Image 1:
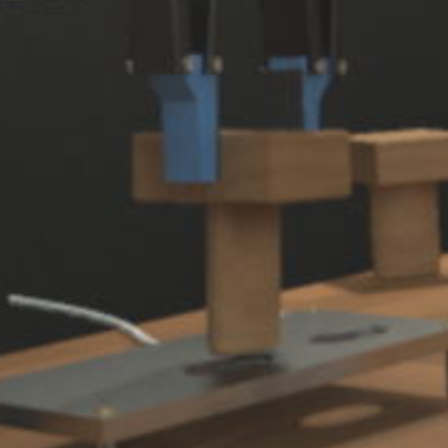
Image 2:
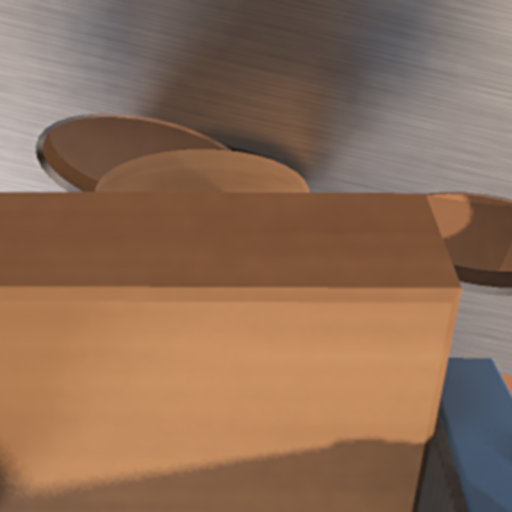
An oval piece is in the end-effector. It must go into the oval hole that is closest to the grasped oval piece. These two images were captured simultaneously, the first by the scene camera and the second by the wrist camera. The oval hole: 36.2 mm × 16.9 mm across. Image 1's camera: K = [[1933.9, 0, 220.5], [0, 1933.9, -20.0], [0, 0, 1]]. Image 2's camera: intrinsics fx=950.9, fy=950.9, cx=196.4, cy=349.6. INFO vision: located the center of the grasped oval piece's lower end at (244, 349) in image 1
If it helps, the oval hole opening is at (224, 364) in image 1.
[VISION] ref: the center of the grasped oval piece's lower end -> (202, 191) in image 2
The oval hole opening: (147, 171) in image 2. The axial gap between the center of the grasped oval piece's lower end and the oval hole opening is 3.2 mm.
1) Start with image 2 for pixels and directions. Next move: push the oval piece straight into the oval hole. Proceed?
Not yet. Tilt the oval piece's back end 3.9° left, pivoting on its tip. Roll it 11.7° clockwise, as seen from its back end. Move the oval piece 0.0097 m left. Then guide it straight in.
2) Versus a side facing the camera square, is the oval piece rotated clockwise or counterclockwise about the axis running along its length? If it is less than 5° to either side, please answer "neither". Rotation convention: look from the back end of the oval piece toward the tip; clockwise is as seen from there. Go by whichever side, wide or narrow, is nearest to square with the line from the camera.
neither
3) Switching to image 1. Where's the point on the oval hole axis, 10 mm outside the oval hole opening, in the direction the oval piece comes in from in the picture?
(222, 332)
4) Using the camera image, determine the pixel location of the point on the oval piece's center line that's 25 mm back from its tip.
(244, 269)
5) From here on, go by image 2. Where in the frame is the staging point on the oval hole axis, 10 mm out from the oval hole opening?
(139, 198)
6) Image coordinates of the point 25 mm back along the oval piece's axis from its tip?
(201, 271)
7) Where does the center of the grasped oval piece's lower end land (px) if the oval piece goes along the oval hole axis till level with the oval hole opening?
(203, 182)
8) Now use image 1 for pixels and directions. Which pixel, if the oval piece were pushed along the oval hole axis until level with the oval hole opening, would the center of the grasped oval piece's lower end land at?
(245, 359)
